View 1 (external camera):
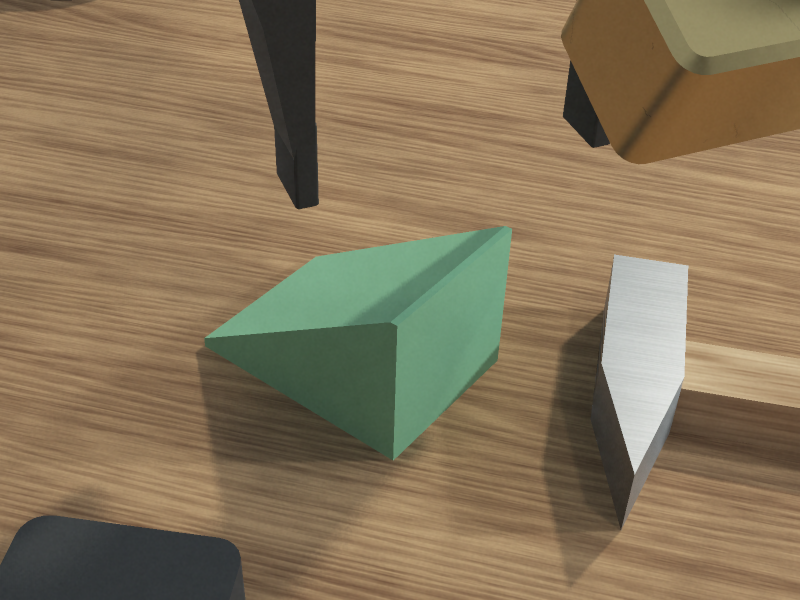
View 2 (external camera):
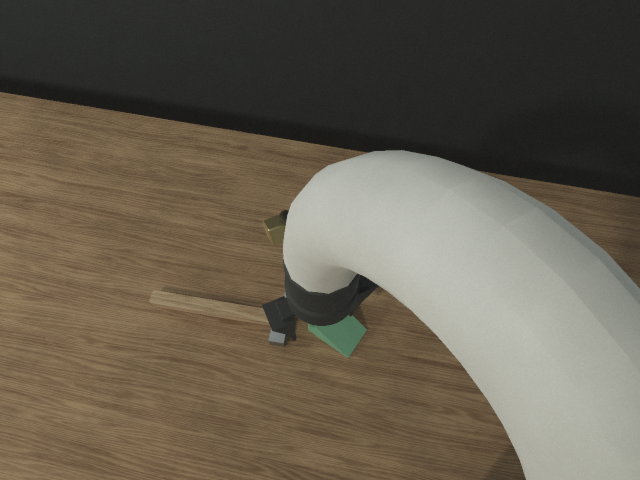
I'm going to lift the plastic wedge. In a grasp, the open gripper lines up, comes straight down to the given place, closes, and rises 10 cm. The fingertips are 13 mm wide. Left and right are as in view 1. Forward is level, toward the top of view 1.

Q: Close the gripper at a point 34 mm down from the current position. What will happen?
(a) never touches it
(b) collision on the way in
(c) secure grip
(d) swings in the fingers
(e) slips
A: b
